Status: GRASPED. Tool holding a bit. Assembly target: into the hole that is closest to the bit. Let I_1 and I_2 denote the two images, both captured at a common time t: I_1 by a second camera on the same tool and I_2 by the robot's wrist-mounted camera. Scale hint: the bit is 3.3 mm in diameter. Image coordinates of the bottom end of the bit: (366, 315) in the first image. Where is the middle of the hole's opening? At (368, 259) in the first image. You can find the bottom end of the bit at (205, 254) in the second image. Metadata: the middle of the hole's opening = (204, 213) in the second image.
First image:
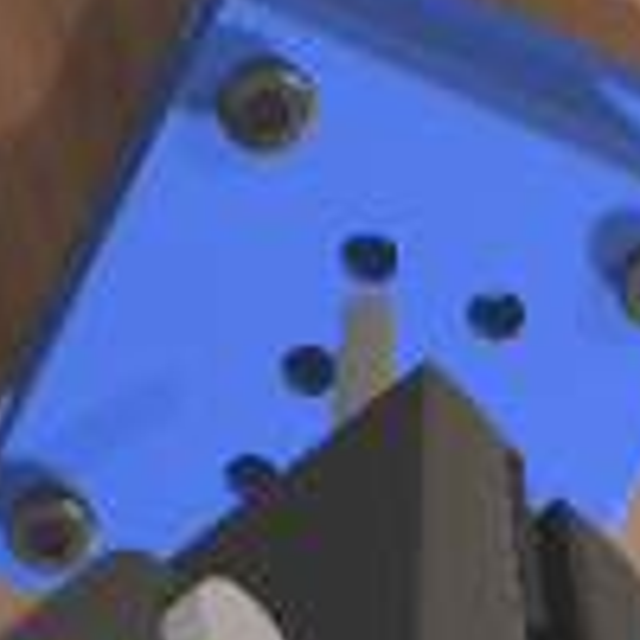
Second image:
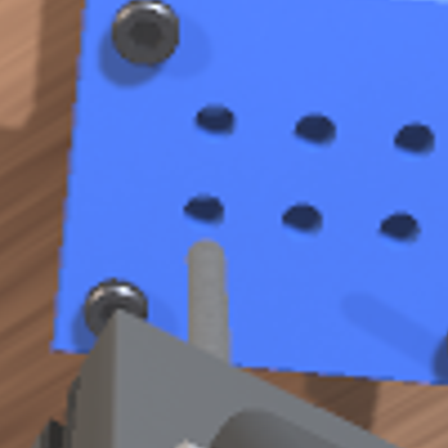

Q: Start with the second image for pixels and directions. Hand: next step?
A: It's lined up and straight, so push it straight in.
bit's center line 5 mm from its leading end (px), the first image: (364, 356)
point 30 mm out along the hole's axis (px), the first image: (356, 517)
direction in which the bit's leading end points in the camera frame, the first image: [0.04, -0.33, 0.94]
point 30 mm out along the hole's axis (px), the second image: (212, 400)
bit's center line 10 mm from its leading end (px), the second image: (208, 314)
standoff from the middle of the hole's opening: 7.6 mm
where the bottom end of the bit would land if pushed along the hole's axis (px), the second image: (204, 213)
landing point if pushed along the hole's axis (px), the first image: (368, 259)
